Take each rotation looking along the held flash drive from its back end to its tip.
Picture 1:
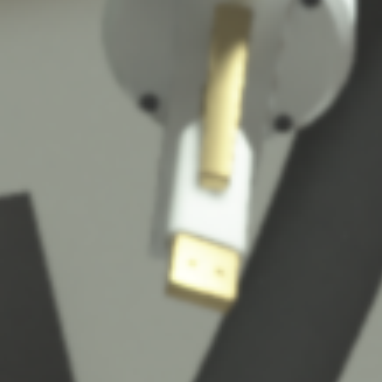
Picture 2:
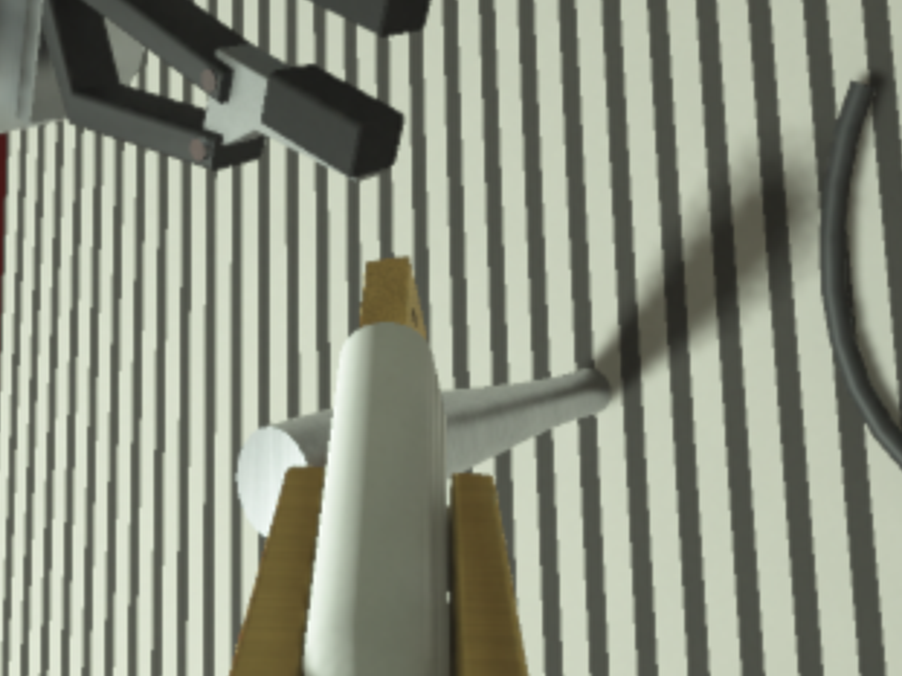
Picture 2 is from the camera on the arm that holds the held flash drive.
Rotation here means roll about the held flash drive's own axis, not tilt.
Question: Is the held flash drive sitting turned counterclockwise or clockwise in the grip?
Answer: Counterclockwise

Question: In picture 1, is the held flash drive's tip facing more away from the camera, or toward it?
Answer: Toward

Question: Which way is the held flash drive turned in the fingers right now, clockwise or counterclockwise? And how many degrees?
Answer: 13 degrees counterclockwise

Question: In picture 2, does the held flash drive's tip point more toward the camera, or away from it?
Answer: Away
